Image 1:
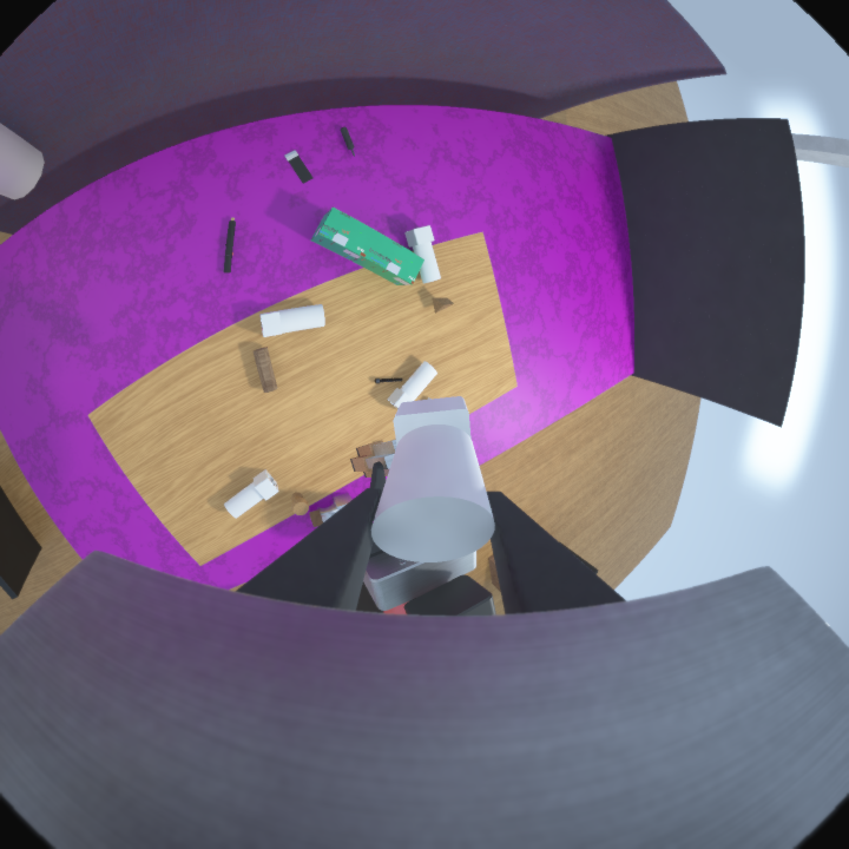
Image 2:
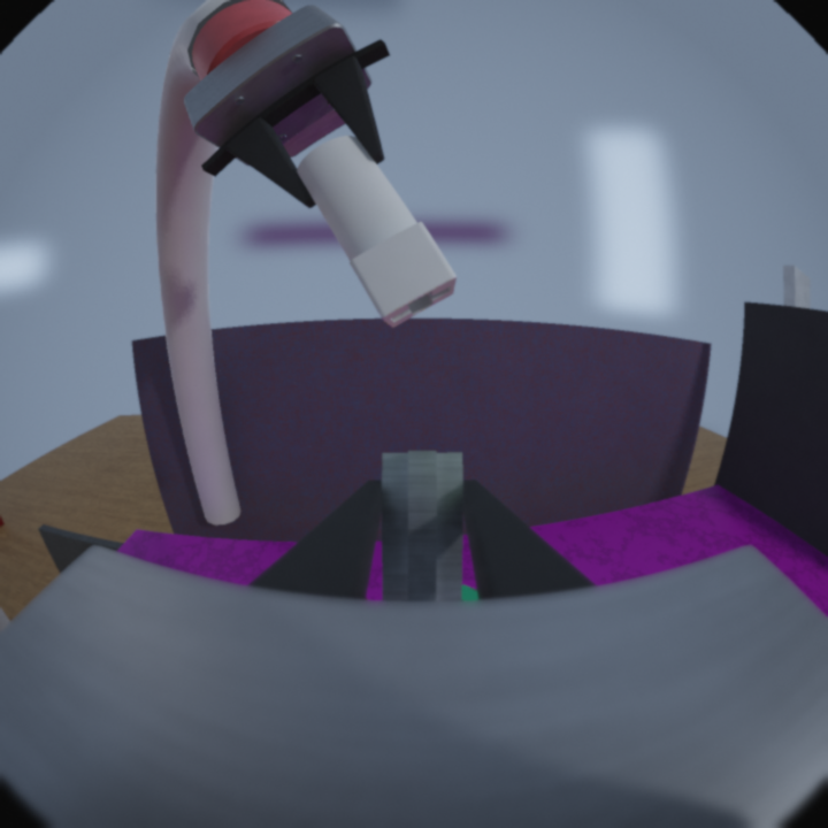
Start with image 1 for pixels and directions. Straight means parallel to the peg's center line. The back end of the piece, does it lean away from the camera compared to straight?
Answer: No

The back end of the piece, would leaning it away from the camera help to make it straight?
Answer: Yes

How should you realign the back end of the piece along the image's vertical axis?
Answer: Tilt it up

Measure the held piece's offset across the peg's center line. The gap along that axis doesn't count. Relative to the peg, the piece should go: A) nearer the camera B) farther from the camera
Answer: B

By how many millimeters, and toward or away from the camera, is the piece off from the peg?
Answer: 1.6 mm toward the camera.

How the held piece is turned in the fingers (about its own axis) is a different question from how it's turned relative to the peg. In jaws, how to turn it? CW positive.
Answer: +7°

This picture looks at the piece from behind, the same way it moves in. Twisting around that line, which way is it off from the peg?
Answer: Clockwise.

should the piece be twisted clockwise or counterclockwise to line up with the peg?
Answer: counterclockwise

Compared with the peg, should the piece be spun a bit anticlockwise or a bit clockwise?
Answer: anticlockwise

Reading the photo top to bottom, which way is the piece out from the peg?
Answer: Toward the top

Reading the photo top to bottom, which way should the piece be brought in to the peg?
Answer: Toward the bottom
